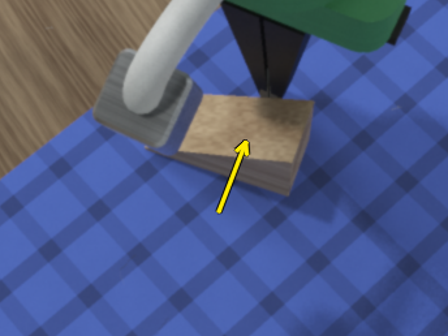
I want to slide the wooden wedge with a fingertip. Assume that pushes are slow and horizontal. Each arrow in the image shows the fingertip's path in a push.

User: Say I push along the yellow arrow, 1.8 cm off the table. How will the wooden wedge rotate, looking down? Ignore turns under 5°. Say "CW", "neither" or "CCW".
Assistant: neither
